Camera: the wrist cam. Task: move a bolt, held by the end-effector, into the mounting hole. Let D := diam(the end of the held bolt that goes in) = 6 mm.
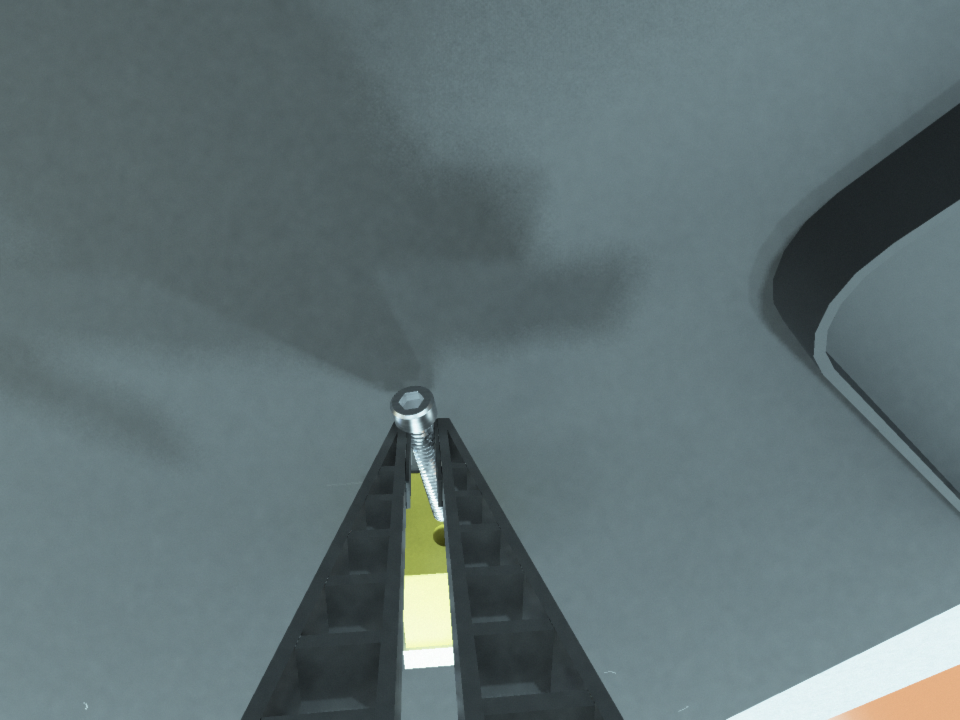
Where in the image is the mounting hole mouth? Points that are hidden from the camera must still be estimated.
(445, 535)
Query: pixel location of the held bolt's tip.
(444, 512)
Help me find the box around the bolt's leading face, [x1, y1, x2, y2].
[433, 502, 455, 522]
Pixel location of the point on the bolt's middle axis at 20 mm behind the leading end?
(431, 468)
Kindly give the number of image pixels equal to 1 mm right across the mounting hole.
3.6
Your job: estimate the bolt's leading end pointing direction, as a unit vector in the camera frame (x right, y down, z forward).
[0.11, 0.71, 0.70]
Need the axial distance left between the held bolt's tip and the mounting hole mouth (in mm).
12
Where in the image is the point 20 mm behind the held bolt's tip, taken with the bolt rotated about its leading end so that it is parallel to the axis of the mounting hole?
(445, 467)
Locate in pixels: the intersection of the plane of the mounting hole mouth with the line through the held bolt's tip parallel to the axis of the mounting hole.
(443, 535)
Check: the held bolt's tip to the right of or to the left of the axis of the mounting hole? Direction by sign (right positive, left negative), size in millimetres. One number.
0
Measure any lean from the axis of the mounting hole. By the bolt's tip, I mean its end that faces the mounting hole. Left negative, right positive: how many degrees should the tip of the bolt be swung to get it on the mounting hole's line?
-9.5°
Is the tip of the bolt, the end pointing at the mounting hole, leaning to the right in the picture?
Yes
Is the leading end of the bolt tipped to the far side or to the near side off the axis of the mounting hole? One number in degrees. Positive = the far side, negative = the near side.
+0.6
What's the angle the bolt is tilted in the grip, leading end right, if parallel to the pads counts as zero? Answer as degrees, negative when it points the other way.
+9.5
